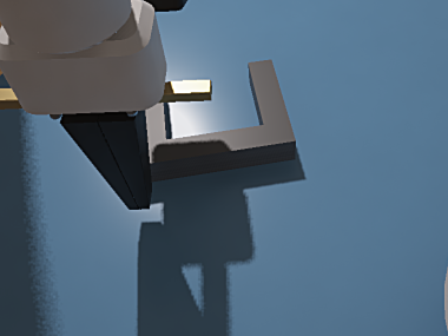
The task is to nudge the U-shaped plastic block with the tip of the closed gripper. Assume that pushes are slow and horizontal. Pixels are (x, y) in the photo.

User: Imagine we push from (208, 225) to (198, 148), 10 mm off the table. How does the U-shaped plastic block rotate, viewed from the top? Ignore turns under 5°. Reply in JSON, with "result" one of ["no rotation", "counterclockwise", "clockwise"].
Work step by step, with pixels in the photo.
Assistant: In the photo, it goes mostly up.
The center of mass is at (214, 126).
The push's line passes left of the center of mass.
Pushing up, left of the center of mass, turns it clockwise.
Answer: {"result": "clockwise"}
